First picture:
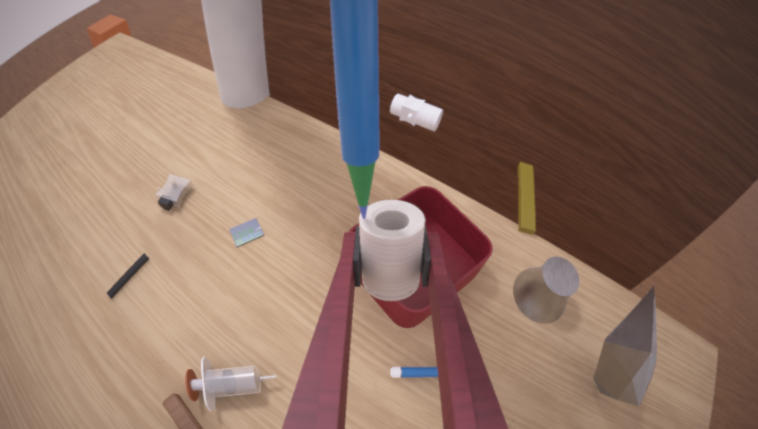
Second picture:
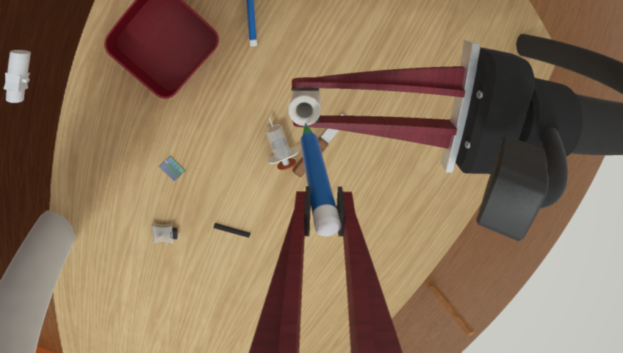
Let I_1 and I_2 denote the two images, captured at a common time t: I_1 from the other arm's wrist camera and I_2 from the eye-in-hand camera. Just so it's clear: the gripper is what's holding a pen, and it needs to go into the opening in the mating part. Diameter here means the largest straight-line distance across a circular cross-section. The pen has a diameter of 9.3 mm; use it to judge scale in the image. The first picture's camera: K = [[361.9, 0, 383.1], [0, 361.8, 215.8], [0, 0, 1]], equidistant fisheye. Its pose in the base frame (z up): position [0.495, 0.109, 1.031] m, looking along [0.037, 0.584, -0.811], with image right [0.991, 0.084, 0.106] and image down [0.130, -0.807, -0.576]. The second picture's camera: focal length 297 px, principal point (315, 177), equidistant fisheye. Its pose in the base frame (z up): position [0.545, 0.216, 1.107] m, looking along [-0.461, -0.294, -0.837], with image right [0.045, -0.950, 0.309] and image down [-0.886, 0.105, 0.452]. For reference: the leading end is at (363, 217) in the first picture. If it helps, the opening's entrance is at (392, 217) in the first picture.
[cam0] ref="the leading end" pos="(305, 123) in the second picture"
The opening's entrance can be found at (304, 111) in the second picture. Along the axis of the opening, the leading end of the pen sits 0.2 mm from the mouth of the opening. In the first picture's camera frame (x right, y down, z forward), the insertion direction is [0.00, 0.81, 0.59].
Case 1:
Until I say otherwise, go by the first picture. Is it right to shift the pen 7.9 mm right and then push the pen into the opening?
Not yet. Swing the pen's tail end 7.5° away from the camera, pivoting on its leading end. Then make that move, and push it straight in.
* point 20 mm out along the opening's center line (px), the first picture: (393, 153)
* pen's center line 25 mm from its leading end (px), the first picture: (359, 141)
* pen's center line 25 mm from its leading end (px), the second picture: (309, 143)
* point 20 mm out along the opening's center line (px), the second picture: (302, 125)
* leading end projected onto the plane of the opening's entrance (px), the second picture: (305, 123)
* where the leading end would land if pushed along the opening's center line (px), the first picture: (364, 218)

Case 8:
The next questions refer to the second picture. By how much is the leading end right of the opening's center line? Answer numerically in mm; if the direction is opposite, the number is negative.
1.4

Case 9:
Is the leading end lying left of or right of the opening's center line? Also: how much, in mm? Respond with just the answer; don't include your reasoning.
right, 1.4 mm
